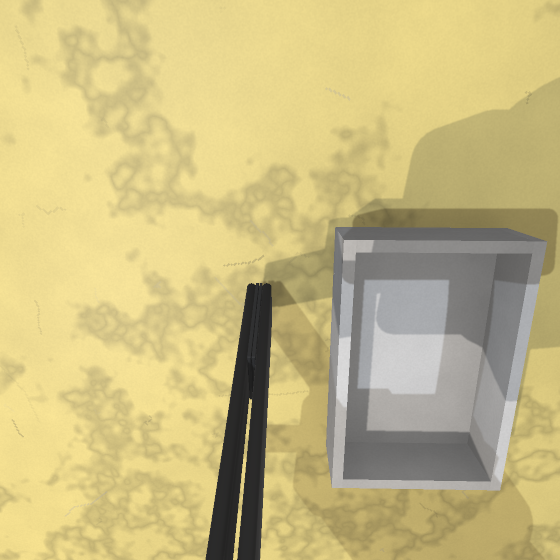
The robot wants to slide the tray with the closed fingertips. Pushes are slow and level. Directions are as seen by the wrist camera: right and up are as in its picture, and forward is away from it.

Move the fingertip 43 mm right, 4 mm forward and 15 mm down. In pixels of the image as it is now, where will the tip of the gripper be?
[373, 340]

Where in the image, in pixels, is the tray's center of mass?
[415, 355]

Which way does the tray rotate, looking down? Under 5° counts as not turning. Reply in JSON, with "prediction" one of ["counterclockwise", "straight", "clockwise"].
{"prediction": "straight"}
